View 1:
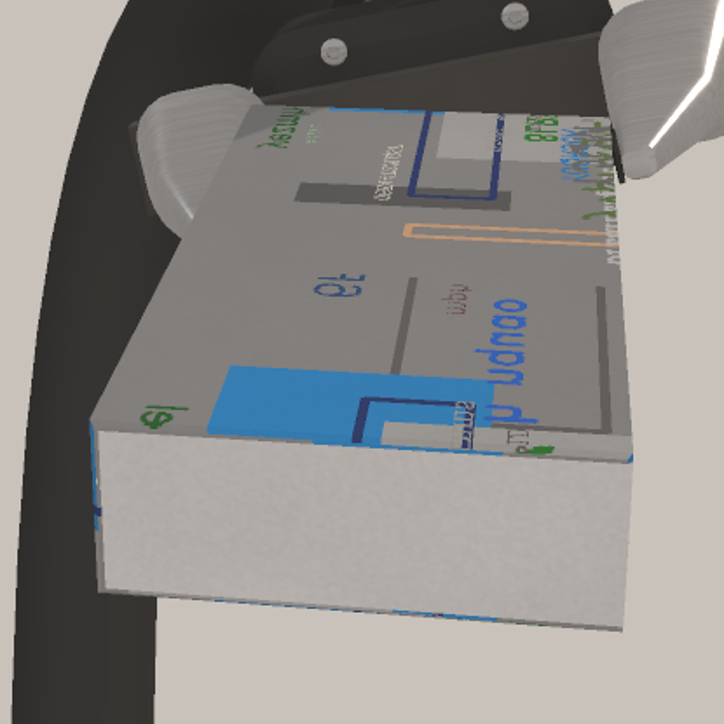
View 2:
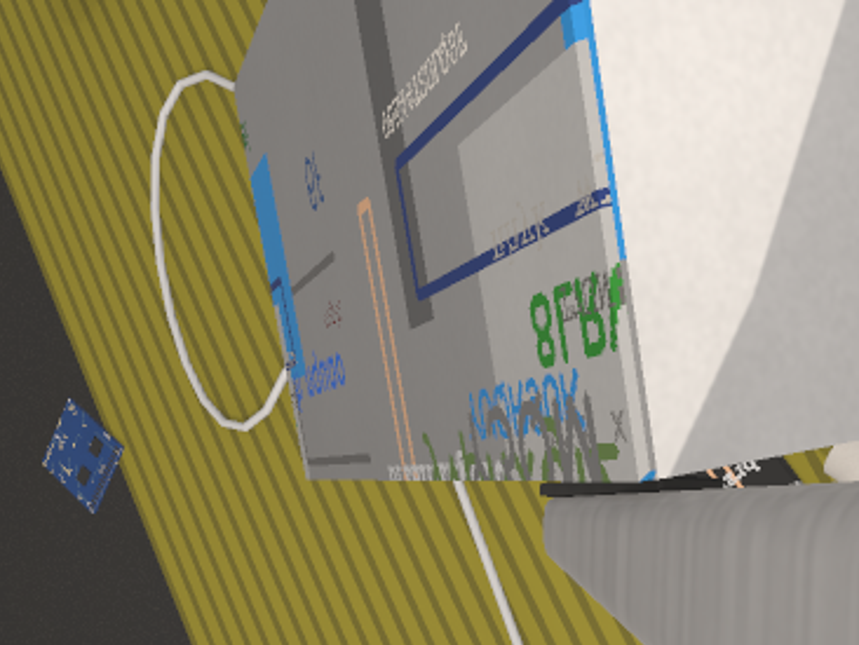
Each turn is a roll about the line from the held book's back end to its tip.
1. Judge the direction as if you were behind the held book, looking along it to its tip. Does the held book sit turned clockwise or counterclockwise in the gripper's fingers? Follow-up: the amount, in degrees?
13° counterclockwise
